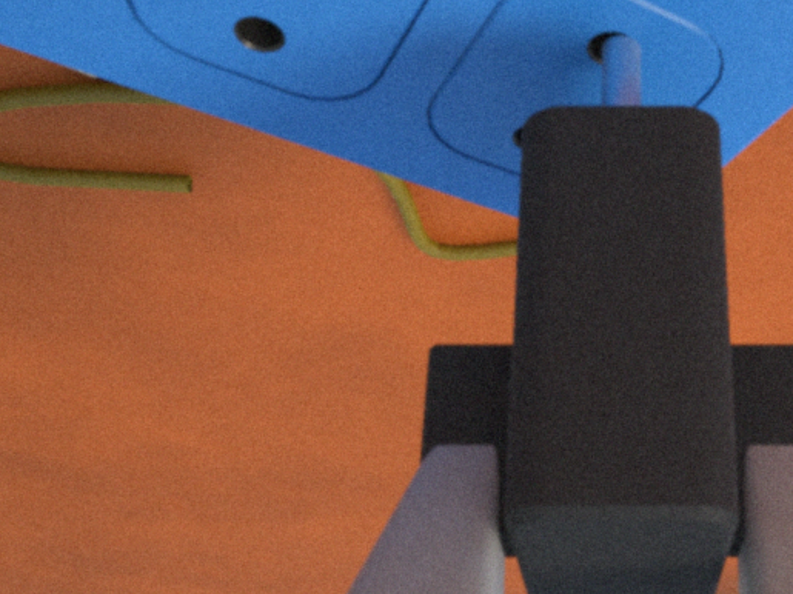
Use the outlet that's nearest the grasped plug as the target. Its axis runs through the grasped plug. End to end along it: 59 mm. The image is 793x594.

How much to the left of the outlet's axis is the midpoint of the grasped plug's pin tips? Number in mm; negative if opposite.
-6.2
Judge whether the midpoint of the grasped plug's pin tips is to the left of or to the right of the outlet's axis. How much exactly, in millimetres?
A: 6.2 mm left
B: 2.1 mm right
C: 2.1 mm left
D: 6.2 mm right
D
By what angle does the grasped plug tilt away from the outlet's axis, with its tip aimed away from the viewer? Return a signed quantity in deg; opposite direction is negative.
0
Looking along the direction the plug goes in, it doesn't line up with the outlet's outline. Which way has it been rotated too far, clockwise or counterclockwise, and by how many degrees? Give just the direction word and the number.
counterclockwise 32
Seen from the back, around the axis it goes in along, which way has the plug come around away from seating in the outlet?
Counterclockwise
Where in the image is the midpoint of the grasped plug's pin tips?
(621, 102)
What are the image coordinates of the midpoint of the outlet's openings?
(570, 96)
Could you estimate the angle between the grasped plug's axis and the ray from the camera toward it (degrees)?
50°
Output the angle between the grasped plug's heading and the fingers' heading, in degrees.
0°
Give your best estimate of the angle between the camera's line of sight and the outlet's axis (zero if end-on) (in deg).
50°
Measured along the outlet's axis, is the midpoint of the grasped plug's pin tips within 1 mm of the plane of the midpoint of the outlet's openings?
yes
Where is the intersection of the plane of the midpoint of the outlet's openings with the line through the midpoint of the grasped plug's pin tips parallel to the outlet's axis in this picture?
(621, 101)
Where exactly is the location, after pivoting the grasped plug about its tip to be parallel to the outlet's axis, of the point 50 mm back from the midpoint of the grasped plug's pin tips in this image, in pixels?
(621, 487)
